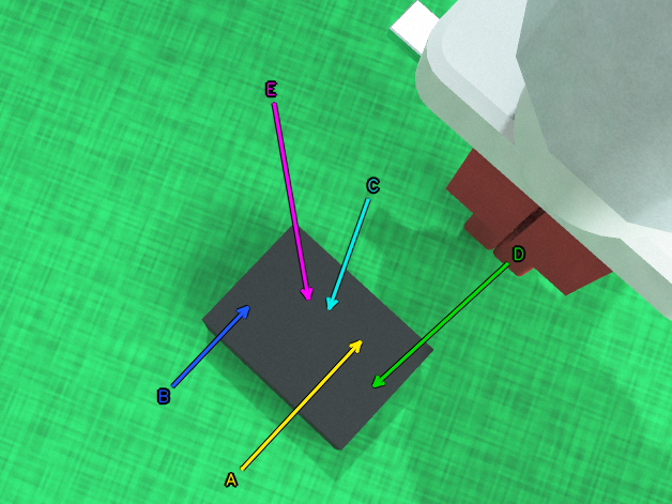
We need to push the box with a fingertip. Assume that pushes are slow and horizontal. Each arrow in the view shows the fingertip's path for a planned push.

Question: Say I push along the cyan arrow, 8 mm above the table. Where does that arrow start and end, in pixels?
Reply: From [368, 199] to [329, 308]

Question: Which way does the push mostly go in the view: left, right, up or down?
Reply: down

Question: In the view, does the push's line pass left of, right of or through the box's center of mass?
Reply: Through it

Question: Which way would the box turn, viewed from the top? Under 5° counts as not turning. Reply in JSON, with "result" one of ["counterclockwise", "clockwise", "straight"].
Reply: {"result": "straight"}
